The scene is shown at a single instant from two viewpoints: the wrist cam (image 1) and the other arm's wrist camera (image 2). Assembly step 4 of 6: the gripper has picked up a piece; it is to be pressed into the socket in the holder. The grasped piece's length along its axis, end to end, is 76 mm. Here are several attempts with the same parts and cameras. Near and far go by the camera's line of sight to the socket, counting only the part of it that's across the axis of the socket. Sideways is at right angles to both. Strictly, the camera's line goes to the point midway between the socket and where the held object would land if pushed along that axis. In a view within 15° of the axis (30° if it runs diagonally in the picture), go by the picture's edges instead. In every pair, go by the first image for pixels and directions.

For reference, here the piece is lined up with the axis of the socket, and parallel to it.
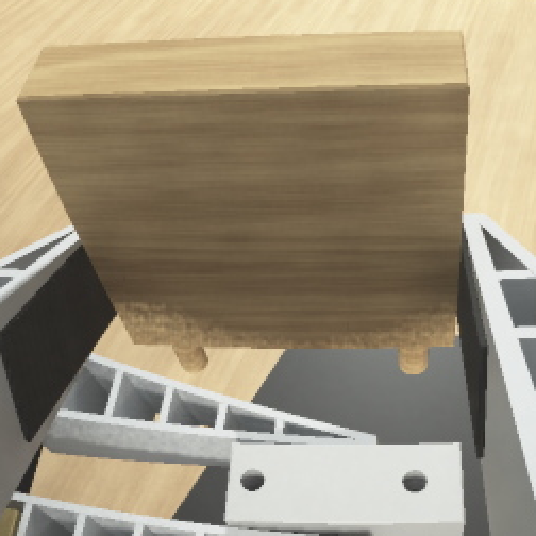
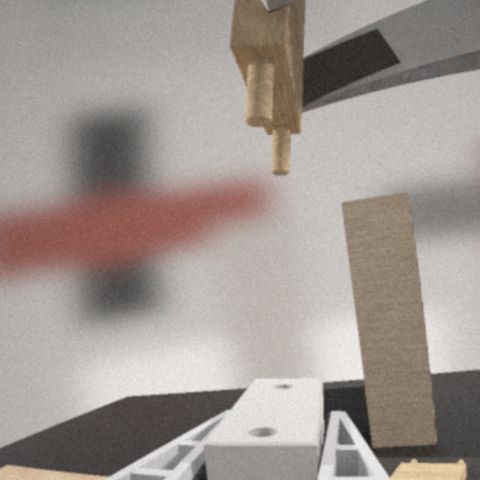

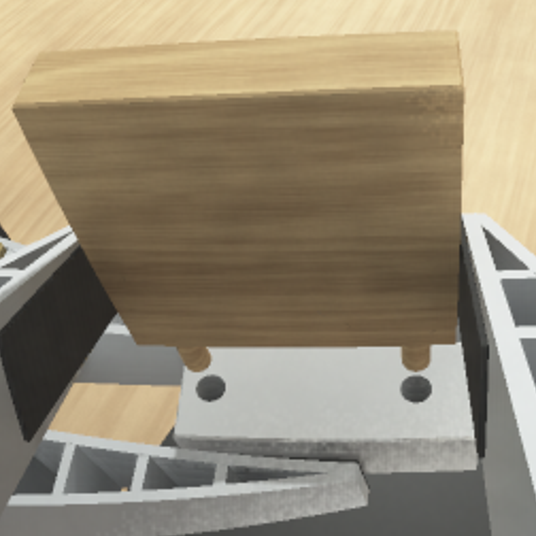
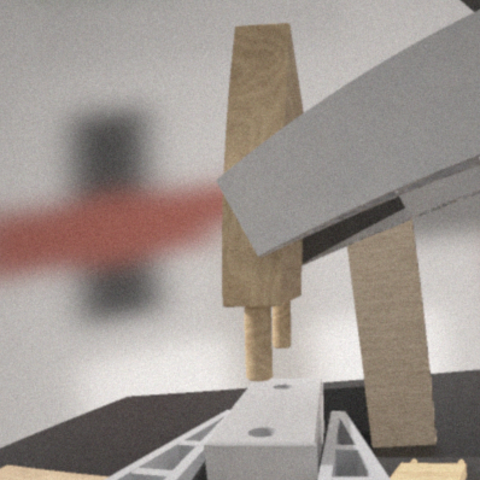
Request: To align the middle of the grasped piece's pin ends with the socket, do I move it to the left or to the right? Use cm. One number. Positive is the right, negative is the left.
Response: -0.01
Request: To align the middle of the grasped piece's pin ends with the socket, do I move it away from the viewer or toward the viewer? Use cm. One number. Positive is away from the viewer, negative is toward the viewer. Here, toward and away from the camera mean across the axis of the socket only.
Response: 0.00
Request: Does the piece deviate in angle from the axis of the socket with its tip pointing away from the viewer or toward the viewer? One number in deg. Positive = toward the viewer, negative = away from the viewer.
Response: 0
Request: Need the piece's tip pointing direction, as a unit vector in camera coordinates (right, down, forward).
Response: [0.04, 0.73, 0.69]

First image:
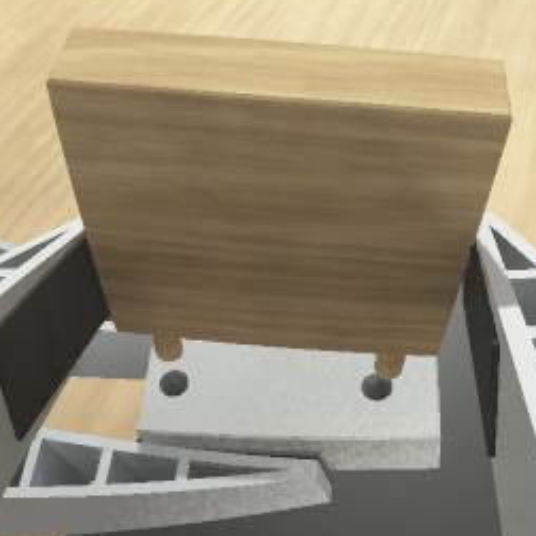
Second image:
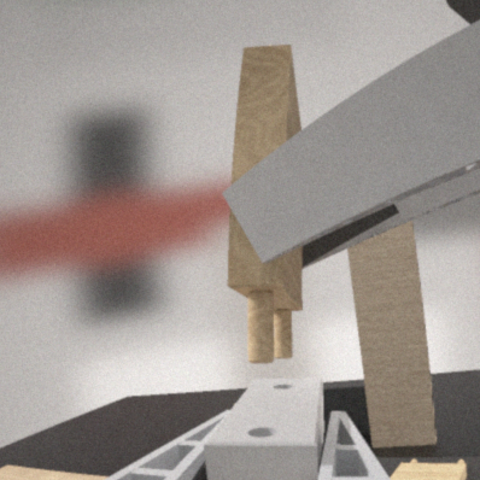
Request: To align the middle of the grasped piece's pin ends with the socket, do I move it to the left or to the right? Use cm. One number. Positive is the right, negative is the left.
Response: -0.26
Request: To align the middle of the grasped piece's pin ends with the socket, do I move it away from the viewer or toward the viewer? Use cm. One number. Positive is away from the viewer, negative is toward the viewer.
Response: 0.10
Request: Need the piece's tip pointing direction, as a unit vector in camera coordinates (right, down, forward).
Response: [-0.12, 0.72, 0.68]

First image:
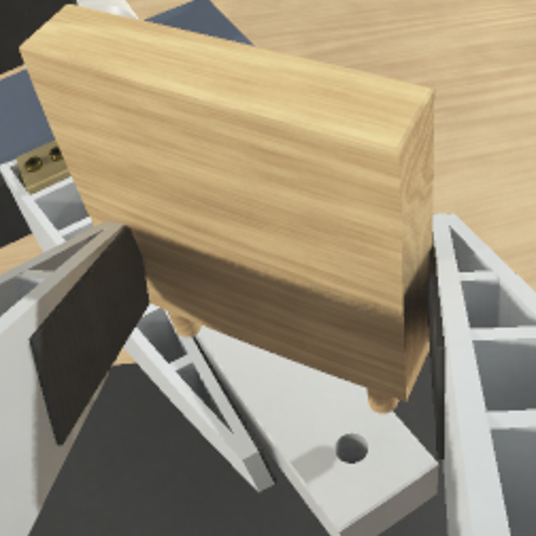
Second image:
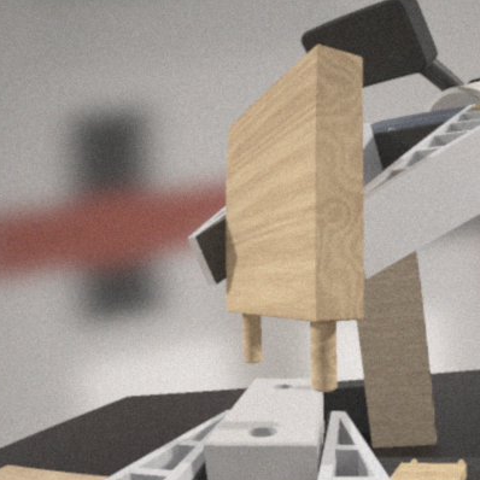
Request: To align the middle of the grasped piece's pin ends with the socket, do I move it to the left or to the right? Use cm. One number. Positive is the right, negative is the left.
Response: 0.15
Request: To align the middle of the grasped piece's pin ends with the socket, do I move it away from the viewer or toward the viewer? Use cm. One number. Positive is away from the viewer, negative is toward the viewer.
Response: 0.26
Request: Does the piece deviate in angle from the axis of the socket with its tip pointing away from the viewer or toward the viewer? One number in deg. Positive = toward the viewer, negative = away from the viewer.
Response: 0
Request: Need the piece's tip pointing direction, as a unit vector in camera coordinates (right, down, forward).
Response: [0.03, 0.74, 0.67]

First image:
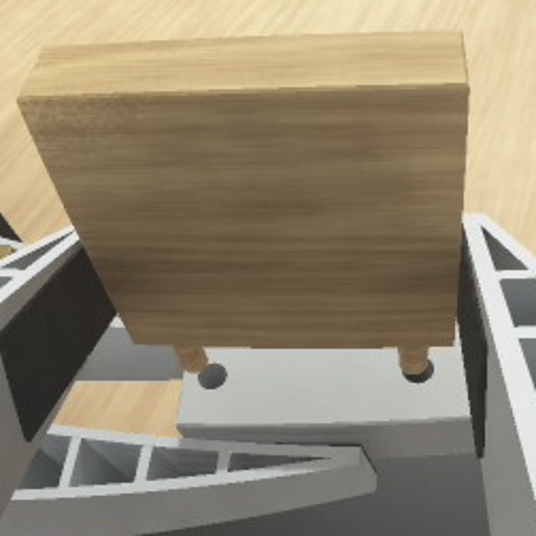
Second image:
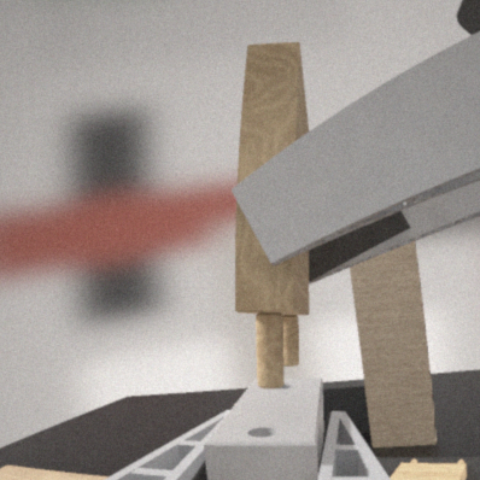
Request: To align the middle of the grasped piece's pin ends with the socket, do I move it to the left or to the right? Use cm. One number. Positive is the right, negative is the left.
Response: 0.13
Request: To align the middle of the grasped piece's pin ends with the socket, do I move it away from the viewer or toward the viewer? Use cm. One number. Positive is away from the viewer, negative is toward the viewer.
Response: 0.21
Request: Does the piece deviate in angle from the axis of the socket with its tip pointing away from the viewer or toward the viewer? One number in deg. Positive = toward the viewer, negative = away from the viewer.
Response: -2
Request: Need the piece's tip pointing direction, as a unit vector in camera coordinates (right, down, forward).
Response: [0.03, 0.74, 0.67]

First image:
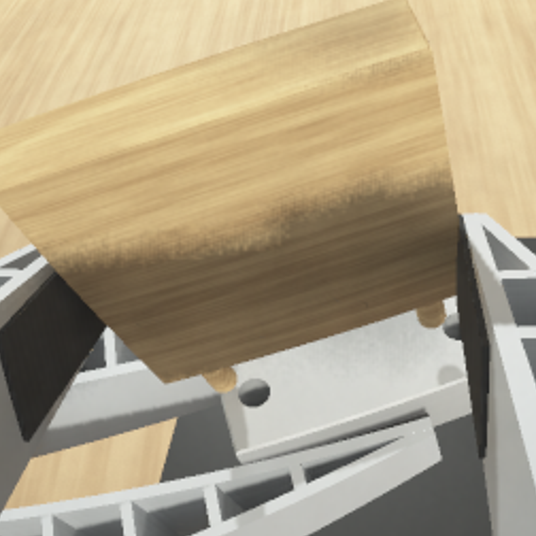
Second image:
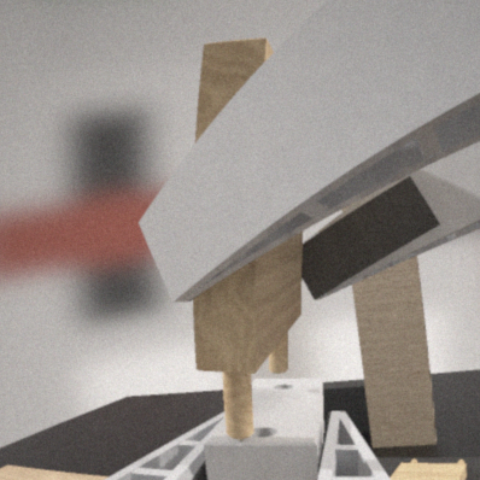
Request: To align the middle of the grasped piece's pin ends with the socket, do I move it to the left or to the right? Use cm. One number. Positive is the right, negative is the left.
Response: 0.54
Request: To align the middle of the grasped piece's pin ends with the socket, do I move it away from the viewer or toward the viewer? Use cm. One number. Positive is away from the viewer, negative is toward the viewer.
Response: -0.18
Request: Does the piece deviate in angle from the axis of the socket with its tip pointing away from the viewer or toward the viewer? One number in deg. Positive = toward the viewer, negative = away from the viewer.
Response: -3
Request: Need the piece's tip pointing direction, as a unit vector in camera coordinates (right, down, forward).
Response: [0.15, 0.66, 0.74]
